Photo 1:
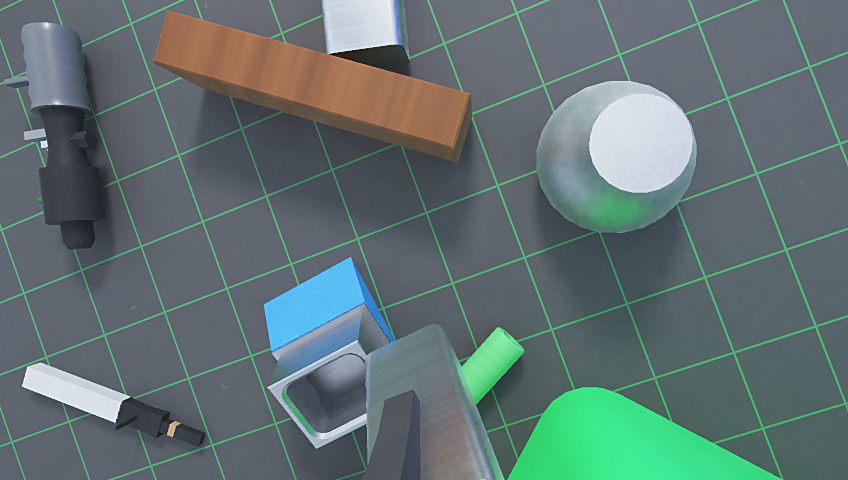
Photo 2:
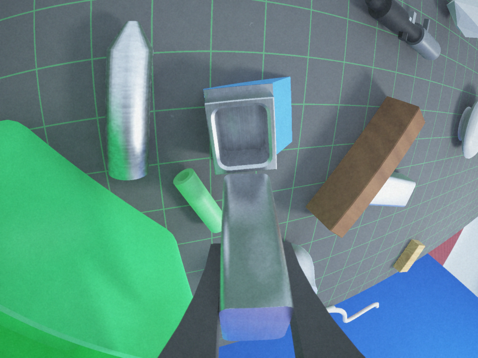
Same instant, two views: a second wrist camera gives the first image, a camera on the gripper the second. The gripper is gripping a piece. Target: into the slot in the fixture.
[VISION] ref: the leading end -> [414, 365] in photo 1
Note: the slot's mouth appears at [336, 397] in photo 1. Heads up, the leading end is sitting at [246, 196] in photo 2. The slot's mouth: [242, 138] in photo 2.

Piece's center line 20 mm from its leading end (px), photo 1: [423, 408]
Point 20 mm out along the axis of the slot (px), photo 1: [326, 447]
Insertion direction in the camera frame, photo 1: [-0.05, -0.32, 0.95]
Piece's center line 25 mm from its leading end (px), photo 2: [249, 241]
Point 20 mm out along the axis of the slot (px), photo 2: [244, 161]
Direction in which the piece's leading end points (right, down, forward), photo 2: [-0.02, -0.57, 0.82]
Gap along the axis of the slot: 2.7 mm
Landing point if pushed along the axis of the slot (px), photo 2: [246, 193]
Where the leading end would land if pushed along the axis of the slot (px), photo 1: [413, 360]
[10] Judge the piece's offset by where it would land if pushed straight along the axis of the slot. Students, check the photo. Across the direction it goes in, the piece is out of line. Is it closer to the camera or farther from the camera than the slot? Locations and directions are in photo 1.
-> Closer
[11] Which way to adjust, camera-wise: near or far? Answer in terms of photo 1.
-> Far.
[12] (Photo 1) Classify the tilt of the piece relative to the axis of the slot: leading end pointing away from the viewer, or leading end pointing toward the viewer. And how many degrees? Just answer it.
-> 3 degrees away
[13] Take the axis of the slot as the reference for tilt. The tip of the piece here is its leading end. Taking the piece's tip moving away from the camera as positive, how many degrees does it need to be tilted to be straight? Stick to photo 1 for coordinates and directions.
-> -3°
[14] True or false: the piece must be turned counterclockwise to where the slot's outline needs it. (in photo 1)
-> True
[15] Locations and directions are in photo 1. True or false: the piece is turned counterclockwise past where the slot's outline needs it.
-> False
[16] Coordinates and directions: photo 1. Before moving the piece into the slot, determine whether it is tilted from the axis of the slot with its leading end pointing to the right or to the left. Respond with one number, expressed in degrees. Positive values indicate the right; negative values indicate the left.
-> -4
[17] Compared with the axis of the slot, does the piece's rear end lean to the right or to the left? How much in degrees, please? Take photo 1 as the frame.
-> 4 degrees right
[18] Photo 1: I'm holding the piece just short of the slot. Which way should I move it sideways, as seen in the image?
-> Left.
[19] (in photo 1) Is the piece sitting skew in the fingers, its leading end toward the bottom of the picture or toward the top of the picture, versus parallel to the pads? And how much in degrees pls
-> 0 degrees
